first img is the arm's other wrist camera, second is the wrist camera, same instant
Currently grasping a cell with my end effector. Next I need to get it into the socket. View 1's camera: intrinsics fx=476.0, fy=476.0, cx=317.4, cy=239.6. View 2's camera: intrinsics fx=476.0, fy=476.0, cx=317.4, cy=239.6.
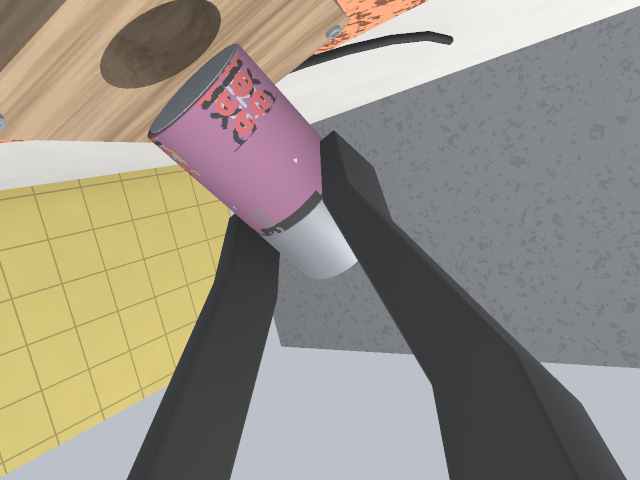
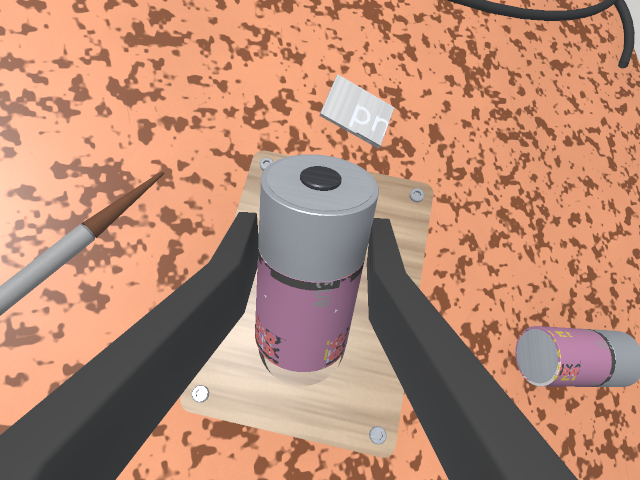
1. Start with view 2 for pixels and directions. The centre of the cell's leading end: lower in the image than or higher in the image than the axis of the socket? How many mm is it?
0.0 mm
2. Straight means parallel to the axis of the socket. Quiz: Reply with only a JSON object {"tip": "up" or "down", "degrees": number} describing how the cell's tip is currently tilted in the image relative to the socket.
{"tip": "down", "degrees": 33}
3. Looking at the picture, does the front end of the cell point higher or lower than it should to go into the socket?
lower
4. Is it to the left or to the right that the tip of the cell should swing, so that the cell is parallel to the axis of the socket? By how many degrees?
5° right
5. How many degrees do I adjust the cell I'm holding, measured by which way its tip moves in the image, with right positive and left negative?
5°
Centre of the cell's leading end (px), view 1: [190, 89]
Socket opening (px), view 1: [163, 47]
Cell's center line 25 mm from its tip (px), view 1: [274, 171]
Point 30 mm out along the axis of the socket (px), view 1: [244, 173]
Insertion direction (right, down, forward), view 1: [-0.54, -0.84, 0.00]
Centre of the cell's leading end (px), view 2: [301, 335]
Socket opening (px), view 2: [301, 340]
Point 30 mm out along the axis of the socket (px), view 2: [300, 322]
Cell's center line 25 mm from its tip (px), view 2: [309, 267]
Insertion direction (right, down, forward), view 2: [-0.02, 0.34, 0.94]
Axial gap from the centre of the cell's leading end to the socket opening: 10.0 mm
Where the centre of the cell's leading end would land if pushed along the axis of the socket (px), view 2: [301, 340]
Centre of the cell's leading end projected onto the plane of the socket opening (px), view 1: [163, 47]
